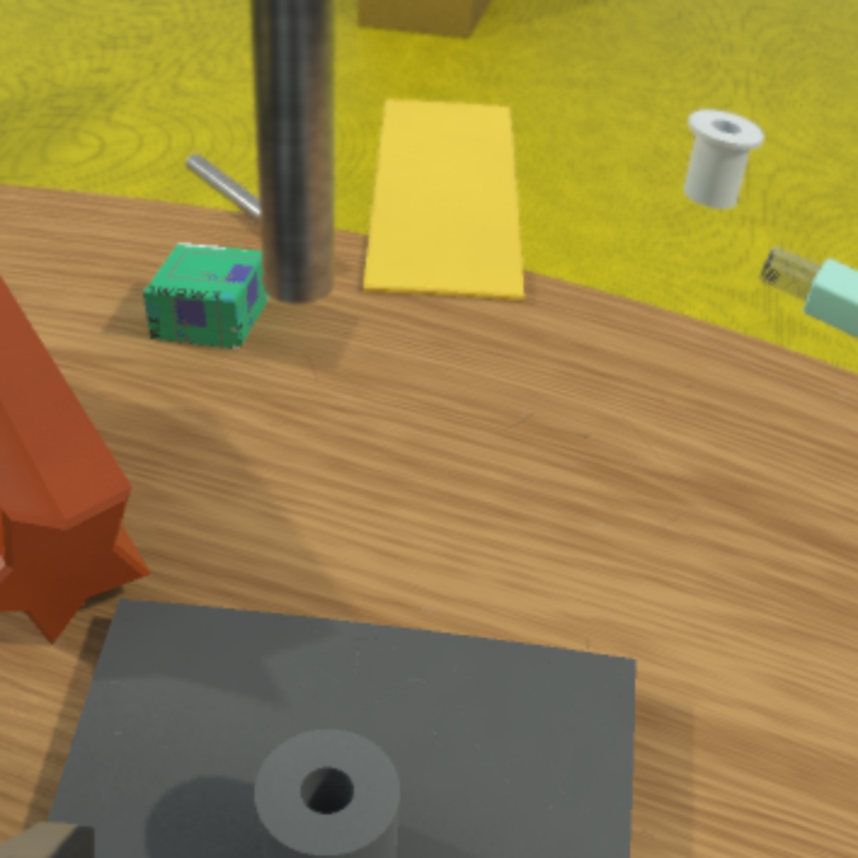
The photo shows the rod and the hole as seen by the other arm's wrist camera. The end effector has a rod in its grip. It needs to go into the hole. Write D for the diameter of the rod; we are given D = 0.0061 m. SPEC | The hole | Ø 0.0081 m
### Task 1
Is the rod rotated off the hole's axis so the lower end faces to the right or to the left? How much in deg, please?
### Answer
1 degree left

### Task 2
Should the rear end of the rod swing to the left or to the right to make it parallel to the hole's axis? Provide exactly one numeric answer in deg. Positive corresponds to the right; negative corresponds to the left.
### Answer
-1

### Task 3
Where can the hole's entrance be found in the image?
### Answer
(327, 790)

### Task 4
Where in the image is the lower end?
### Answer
(299, 290)

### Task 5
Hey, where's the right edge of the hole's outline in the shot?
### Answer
(354, 788)

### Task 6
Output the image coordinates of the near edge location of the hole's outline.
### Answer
(328, 814)

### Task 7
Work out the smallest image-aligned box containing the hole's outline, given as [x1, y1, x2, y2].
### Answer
[300, 767, 354, 814]

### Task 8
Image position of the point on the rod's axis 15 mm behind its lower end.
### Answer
(295, 140)

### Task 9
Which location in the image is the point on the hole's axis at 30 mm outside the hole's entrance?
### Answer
(320, 673)

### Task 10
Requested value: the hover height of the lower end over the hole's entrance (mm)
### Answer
88

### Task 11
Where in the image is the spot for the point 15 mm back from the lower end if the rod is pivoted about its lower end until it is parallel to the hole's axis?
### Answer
(292, 140)

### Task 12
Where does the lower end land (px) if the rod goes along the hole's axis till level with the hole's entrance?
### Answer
(325, 794)
